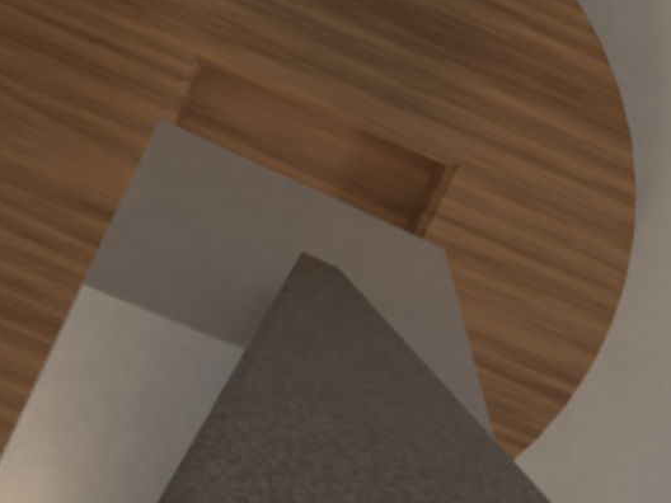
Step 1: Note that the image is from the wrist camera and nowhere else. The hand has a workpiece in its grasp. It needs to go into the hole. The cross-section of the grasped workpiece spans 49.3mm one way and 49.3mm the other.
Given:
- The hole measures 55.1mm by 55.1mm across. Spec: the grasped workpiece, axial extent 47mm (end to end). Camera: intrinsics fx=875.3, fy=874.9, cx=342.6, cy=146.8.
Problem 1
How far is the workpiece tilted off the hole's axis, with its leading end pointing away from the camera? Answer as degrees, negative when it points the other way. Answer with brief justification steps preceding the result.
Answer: Leading end at (240, 306)
10 mm back along its center line: (234, 341)
If it were straight, that would be at (231, 334)
The difference has a component of 7.0 px away from the camera
At about 5.89 px/mm, that's 7.0 / 5.89 = 1.2 mm
Its tail end leans asin(1.2 / 10) = 7° that way, so its leading end points towards the camera
Final answer: -7
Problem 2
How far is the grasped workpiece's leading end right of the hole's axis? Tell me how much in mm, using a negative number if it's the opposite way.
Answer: -1.7
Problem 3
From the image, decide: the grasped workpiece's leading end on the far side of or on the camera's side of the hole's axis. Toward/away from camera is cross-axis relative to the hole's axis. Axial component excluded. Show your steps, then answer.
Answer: Leading end at (240, 306), hole at (272, 231)
Gap along the axis ≈ 40.3 mm
Pushed straight in, it lands at (266, 223)
Its miss has a component of 6.0 px towards the camera
Scale that way ≈ 4.48 px/mm
Offset = 6.0 / 4.48 = 1.3 mm
Final answer: Camera's side
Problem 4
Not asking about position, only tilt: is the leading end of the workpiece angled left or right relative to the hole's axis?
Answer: Left
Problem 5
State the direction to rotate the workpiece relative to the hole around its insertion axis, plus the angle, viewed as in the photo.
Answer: counterclockwise, 4°
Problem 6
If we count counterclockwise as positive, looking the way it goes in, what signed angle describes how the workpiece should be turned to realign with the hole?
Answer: 4°
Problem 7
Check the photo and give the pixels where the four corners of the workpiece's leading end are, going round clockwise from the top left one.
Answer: (160, 118), (444, 248), (306, 462), (45, 361)
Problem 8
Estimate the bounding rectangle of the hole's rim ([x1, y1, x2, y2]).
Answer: [105, 59, 448, 387]
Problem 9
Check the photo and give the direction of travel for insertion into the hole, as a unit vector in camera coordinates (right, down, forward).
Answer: [0.02, -0.25, 0.97]
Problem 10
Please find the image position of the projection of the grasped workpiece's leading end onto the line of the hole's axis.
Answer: (247, 316)
